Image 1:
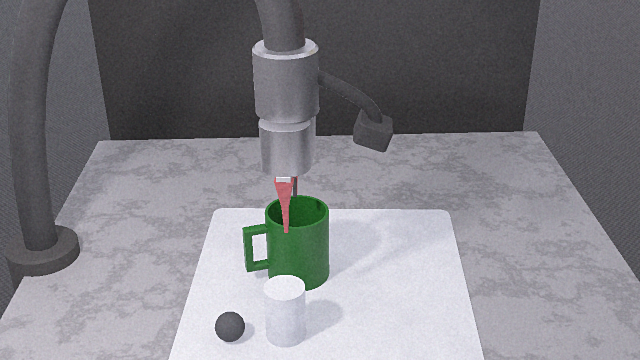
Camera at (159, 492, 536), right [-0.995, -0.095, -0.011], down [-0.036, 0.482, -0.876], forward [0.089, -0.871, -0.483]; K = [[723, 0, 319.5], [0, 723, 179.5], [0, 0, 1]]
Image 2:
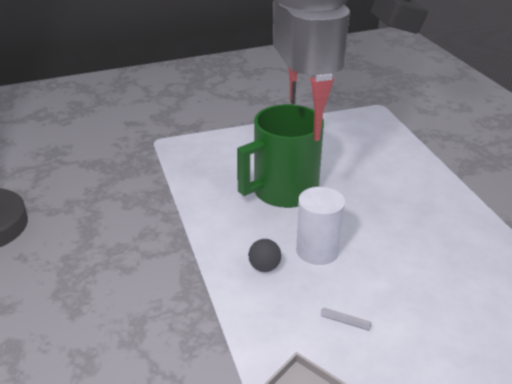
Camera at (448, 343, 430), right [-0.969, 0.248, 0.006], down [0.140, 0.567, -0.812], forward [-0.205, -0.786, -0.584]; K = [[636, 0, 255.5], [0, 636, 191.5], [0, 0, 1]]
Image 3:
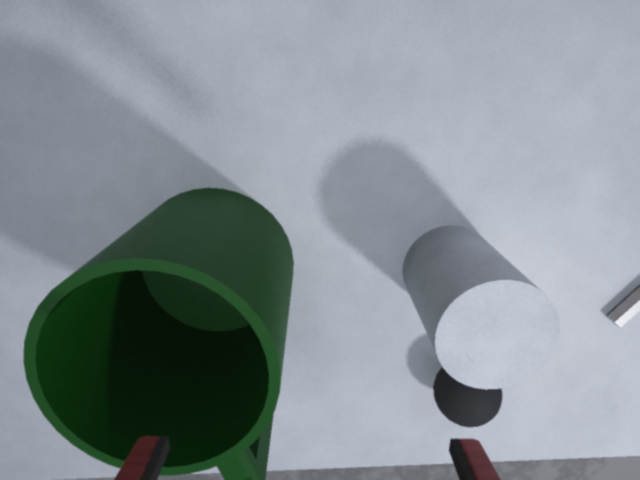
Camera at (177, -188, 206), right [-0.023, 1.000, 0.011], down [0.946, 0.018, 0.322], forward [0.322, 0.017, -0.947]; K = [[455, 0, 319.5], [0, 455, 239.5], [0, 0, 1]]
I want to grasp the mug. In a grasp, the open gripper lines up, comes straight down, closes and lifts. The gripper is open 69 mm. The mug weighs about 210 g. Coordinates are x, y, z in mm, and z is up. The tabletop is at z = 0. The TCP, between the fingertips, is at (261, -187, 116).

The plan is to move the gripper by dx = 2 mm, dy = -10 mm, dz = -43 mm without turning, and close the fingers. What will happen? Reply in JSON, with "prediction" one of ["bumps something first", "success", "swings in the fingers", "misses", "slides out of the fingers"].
{"prediction": "success"}

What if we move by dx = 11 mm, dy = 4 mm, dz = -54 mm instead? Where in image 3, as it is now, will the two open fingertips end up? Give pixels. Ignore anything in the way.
(228, 355) and (416, 357)

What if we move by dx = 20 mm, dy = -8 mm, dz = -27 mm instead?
(176, 428) and (394, 430)
